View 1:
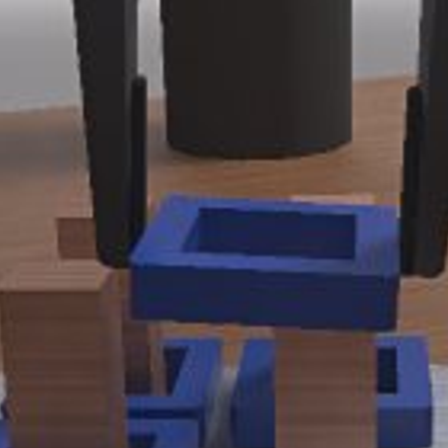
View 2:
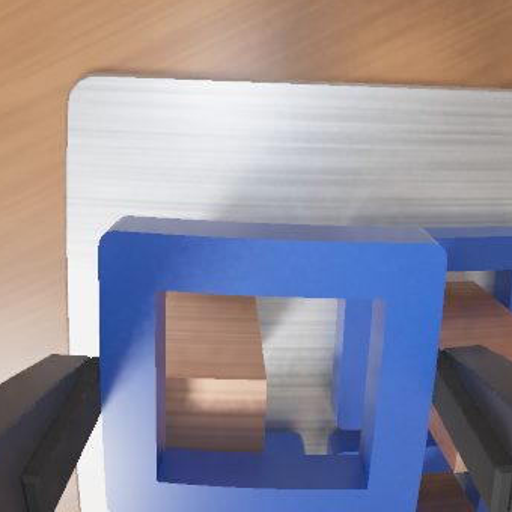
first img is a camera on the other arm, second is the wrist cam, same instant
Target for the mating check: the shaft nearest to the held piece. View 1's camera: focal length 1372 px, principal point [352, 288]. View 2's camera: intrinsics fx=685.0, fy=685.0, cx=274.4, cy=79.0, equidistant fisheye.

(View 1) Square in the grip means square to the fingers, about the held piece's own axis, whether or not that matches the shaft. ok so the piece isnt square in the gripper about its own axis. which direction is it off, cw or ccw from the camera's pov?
cw
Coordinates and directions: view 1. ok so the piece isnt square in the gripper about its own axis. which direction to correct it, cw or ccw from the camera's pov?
ccw
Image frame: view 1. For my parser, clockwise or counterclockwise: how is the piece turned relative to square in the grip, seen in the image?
clockwise
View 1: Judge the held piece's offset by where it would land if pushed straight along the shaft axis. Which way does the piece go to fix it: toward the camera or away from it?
Away from the camera, 10.2 mm.
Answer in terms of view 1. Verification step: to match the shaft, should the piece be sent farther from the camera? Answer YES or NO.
YES
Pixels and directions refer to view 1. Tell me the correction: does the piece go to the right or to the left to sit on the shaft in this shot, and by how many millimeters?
To the right, 8.8 millimeters
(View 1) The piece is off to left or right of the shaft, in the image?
Left
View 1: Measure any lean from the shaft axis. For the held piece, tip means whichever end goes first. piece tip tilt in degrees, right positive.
-3
